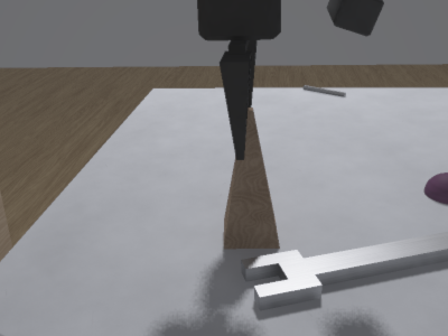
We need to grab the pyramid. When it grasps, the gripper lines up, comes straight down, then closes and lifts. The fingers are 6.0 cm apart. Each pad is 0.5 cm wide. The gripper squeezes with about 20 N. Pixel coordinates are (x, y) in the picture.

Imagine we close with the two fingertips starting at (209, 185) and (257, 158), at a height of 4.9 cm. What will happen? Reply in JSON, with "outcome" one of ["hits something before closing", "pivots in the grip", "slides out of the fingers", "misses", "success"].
{"outcome": "slides out of the fingers"}
